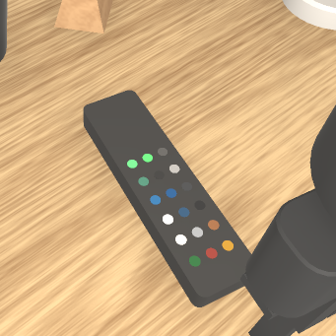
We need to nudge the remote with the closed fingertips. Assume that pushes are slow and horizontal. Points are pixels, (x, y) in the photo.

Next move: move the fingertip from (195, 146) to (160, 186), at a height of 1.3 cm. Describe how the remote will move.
It slides along with almost no turn.
